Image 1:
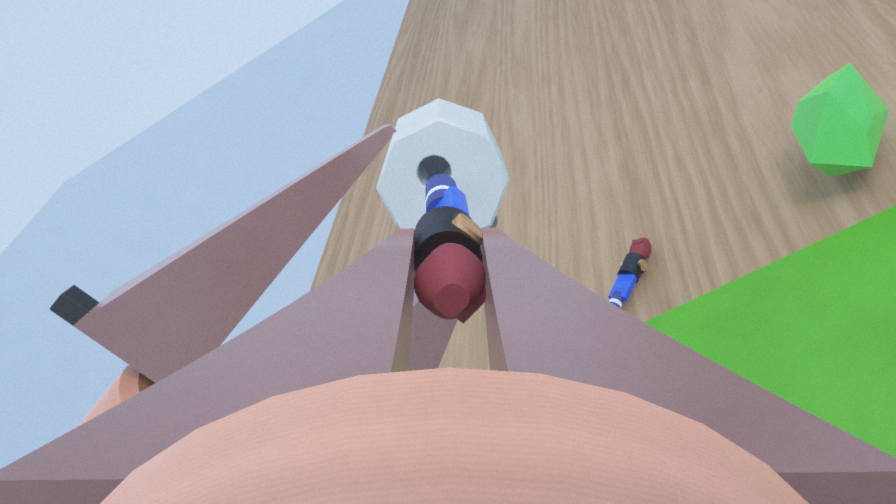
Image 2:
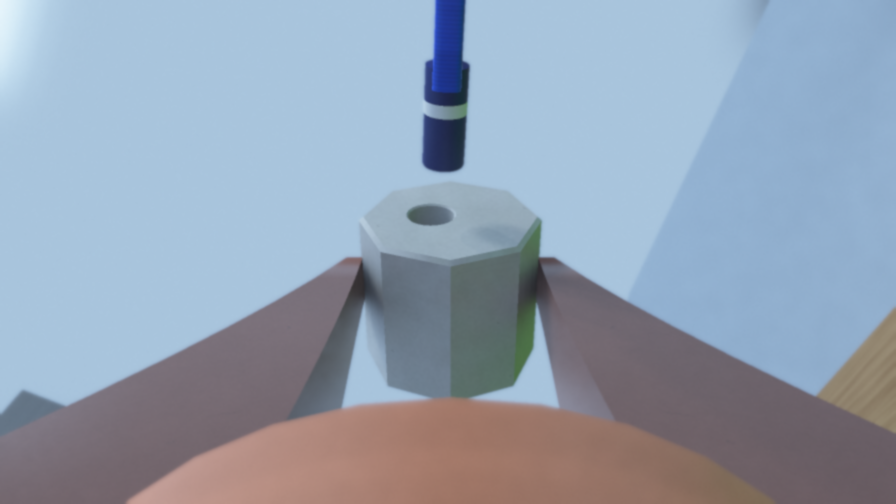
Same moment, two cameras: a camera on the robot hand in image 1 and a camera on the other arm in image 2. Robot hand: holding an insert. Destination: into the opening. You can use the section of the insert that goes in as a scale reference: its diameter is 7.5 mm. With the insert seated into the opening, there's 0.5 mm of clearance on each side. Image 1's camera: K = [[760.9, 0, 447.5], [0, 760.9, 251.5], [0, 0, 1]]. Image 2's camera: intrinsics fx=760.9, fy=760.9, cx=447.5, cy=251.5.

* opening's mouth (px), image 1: (434, 172)
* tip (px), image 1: (441, 188)
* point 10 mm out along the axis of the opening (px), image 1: (433, 183)
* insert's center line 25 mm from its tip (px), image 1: (444, 224)
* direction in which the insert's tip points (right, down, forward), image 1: [-0.04, -0.37, 0.93]
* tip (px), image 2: (443, 164)
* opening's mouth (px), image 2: (431, 214)
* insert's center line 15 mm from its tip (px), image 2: (446, 81)
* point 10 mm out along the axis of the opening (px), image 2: (430, 163)
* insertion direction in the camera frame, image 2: [0.00, 0.87, 0.49]
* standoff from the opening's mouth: 0.99 cm
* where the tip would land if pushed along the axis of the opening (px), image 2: (443, 214)
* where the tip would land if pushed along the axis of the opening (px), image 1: (441, 178)
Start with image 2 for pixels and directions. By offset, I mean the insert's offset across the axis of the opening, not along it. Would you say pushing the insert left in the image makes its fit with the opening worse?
No
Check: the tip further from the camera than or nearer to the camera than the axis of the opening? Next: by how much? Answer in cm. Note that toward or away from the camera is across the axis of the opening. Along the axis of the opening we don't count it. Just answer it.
0.00 cm
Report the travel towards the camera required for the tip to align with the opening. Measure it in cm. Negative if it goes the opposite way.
0.00
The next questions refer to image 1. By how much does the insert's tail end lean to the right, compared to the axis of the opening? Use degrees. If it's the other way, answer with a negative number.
+2
